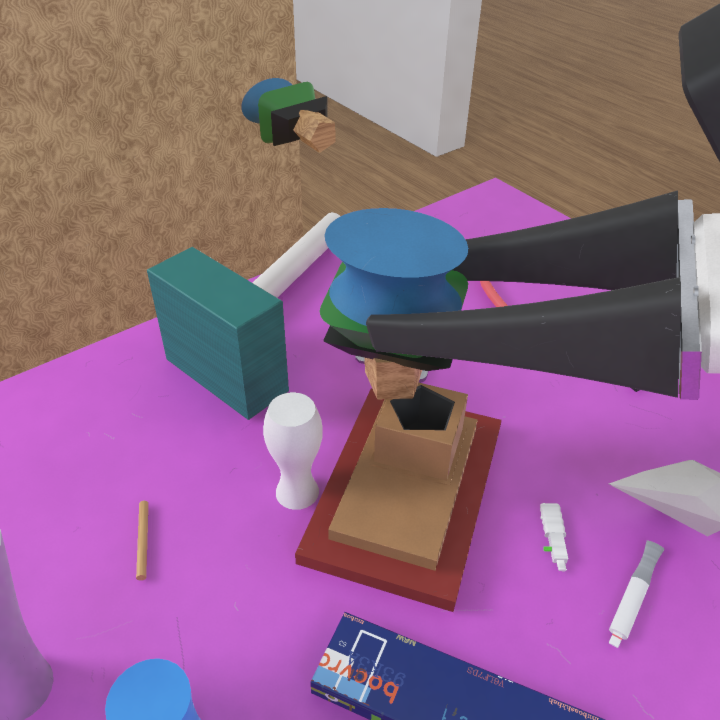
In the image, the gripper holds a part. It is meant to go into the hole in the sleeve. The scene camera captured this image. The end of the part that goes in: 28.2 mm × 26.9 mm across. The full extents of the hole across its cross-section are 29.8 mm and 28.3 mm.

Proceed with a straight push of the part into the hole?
Not yet. Swing the part's tail end 8 degrees away from the camera, pivoting on its tip. Shift the part 15.2 mm right and 12.8 mm towards the camera. Then push it straight in.
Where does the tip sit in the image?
[394, 380]
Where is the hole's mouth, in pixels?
[423, 409]
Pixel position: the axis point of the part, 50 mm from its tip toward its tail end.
[394, 308]
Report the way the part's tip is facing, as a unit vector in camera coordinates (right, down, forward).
[0.03, 0.64, 0.76]
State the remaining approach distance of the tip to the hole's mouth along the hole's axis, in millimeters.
5.1 mm
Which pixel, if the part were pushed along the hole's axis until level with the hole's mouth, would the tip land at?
[393, 387]
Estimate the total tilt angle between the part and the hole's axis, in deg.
8 degrees
